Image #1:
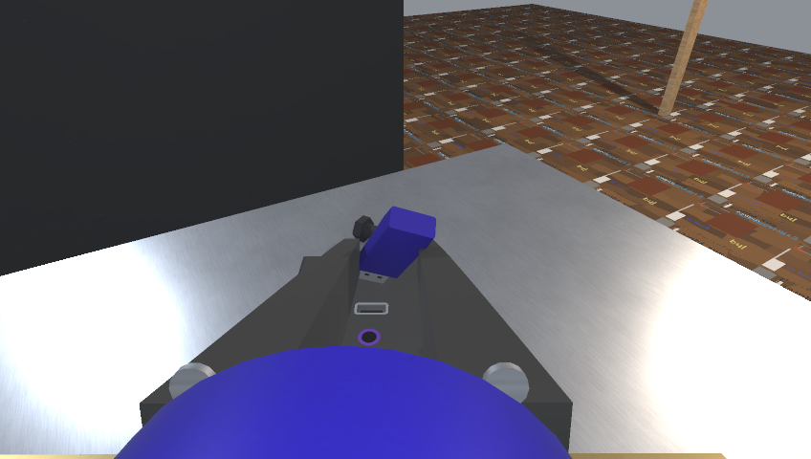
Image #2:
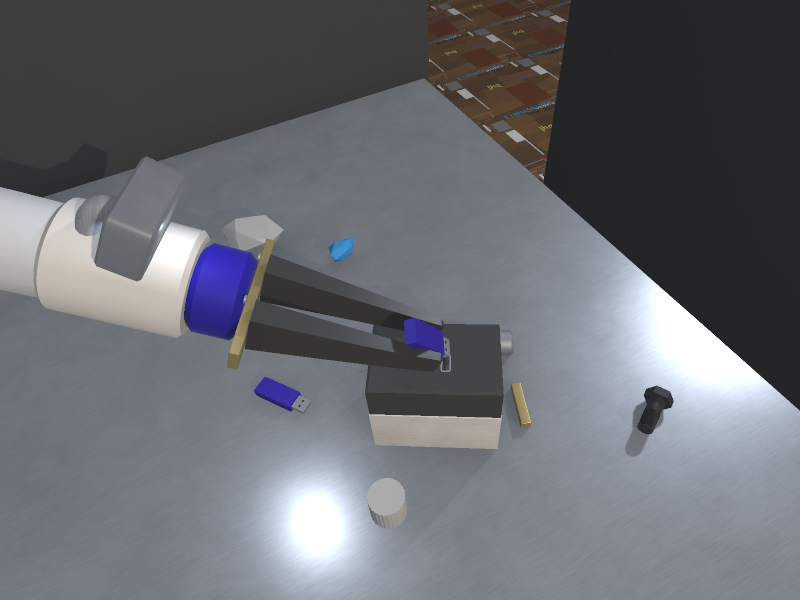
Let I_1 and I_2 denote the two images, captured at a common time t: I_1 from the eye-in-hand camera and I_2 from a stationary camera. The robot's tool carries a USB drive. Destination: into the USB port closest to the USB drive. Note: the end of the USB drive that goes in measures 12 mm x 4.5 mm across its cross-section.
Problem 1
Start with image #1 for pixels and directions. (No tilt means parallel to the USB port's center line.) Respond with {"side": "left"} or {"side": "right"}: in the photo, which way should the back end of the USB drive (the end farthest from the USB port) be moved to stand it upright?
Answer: {"side": "left"}
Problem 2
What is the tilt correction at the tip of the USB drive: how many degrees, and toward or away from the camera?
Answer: 30° toward the camera
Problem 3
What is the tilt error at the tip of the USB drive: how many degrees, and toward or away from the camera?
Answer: 30° away from the camera
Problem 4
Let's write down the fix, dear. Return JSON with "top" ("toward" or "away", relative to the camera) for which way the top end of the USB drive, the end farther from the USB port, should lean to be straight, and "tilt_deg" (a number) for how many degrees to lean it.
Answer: {"top": "away", "tilt_deg": 30}
